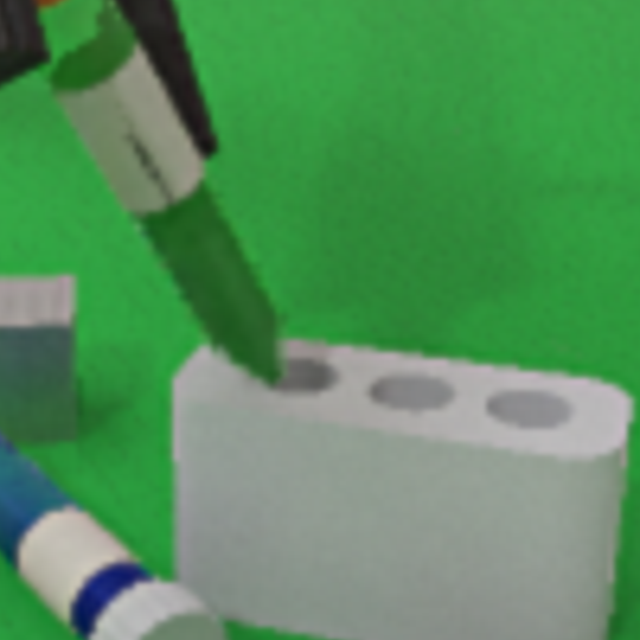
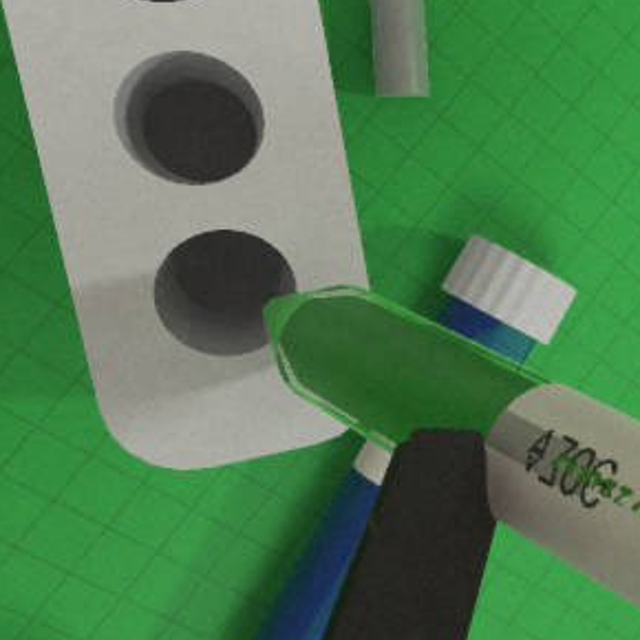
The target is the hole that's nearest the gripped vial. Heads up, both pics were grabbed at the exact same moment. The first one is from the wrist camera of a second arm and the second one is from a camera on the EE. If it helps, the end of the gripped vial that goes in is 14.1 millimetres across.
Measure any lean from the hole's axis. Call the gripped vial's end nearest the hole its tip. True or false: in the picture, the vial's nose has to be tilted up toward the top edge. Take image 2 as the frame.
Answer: False
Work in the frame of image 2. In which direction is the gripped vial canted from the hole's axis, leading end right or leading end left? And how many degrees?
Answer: left, 26.3 degrees
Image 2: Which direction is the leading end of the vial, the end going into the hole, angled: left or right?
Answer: left
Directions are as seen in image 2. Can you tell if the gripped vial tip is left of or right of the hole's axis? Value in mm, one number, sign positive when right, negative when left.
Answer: 5
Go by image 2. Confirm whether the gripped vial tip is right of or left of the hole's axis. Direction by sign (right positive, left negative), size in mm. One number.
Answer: 5
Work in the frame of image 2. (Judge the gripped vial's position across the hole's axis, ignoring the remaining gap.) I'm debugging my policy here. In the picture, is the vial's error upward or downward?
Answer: Downward
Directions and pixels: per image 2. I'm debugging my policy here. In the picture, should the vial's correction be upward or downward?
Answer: Upward
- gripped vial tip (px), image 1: [274, 379]
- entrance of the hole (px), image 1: [298, 376]
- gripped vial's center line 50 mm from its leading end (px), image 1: [149, 162]
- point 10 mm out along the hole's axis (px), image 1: [299, 323]
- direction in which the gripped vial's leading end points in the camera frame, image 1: [0.35, 0.68, 0.64]
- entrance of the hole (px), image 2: [227, 293]
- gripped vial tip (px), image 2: [276, 310]
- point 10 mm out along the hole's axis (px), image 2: [227, 303]
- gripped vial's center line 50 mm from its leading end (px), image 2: [562, 468]
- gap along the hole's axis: 1 mm
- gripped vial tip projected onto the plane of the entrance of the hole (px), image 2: [276, 309]
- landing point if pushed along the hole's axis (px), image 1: [274, 384]
